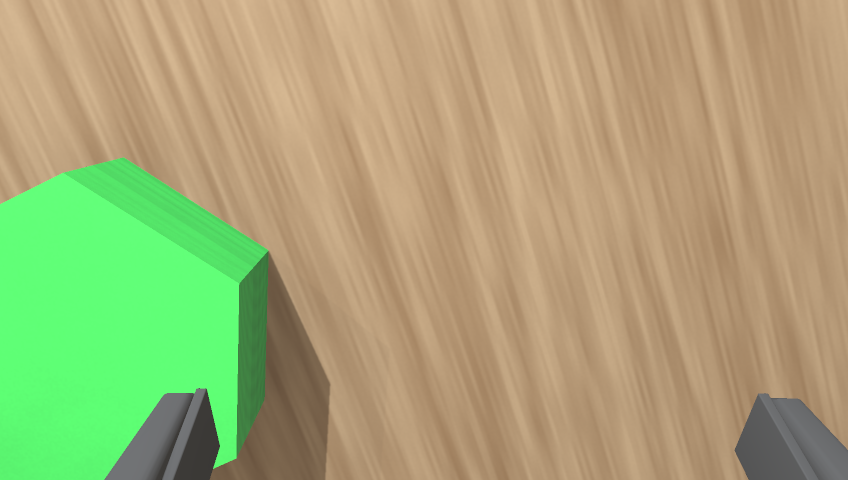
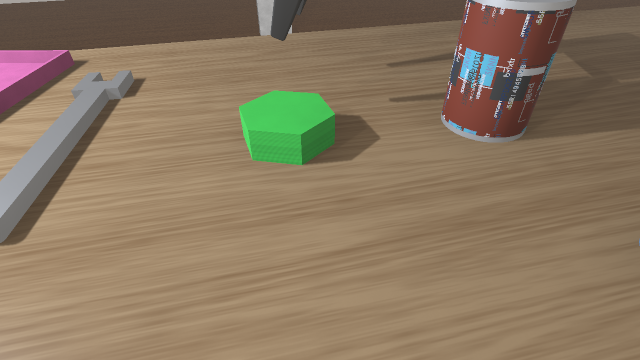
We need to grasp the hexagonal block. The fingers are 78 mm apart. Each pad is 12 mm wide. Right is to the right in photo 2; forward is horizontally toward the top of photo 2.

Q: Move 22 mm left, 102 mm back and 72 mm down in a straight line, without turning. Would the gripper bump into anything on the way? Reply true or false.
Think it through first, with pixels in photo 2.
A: Path of the gripper's tip: (286, 24) to (258, 148)
Height above the table: 73 mm to 2 mm
After 78 mm, a finger hits the hexagonal block at (266, 121).
Answer: true
